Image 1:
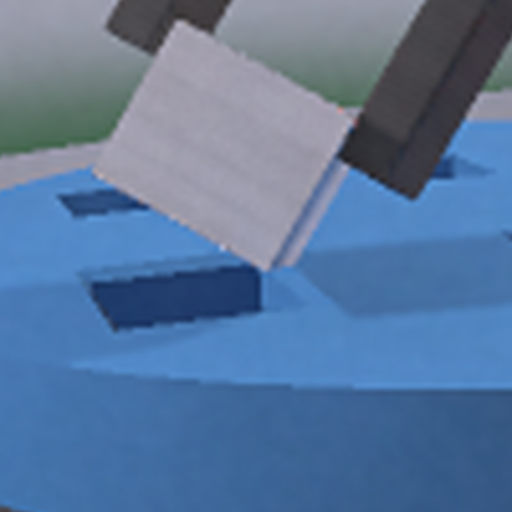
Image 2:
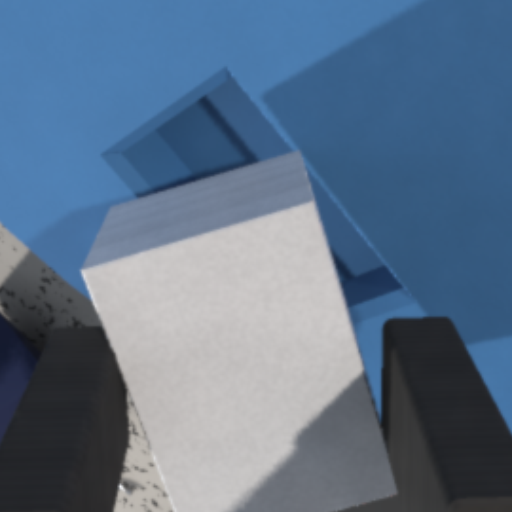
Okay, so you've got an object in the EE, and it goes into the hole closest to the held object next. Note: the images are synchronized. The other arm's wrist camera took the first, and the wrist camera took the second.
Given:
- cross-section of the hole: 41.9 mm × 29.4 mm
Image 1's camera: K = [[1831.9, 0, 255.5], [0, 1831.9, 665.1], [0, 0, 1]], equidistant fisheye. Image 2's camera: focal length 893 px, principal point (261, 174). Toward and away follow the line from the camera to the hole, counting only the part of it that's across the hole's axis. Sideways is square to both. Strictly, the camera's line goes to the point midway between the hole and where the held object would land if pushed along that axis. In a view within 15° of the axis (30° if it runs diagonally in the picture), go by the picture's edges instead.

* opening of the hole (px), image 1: (196, 286)
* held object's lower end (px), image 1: (199, 222)
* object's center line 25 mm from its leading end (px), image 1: (280, 80)
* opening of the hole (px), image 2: (251, 225)
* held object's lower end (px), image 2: (246, 303)
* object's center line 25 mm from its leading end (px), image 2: (247, 385)
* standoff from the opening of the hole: 11.4 mm
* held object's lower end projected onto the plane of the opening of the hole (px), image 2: (278, 257)
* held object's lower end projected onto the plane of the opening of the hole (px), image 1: (204, 294)
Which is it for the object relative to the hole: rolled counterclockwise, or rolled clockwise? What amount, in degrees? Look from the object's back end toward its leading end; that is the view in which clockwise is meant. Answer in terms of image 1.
clockwise, 22°
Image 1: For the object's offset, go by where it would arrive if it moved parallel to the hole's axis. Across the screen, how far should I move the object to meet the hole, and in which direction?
1.2 mm to the left
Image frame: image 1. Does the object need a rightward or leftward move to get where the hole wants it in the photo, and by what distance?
Leftward, 1.2 mm
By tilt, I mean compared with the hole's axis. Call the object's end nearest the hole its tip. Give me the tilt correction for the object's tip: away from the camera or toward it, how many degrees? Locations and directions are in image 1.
Away from the camera, 5°
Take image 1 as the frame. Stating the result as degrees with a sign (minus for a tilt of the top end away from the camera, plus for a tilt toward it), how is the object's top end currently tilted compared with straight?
-5°
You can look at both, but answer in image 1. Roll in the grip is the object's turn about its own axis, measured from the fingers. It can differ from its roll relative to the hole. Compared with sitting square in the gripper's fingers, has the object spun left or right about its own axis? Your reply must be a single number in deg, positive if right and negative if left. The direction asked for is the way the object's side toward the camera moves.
16
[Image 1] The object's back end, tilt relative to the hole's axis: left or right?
right
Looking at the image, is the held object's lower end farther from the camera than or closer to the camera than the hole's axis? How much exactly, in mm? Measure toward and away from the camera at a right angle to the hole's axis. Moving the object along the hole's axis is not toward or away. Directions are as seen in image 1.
closer, 6.8 mm
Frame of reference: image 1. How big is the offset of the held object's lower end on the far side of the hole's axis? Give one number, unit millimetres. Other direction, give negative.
-6.8
